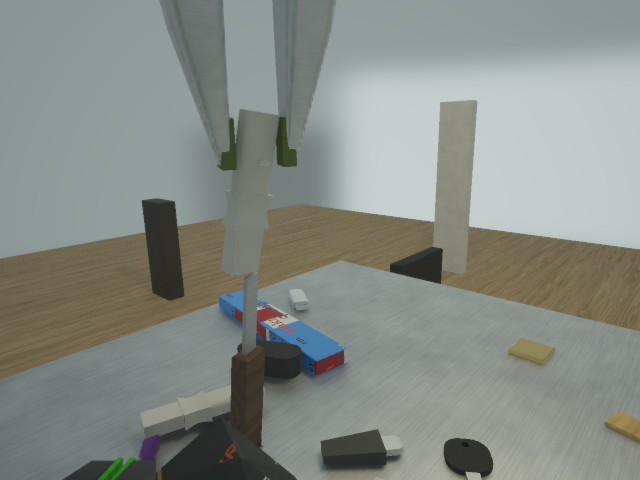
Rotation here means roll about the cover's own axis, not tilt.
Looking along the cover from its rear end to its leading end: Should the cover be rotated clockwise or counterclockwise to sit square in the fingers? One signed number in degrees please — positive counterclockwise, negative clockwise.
-22
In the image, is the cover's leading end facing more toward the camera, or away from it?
Away
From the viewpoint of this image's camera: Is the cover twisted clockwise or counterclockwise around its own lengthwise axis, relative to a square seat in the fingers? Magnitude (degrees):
Counterclockwise, 22 degrees
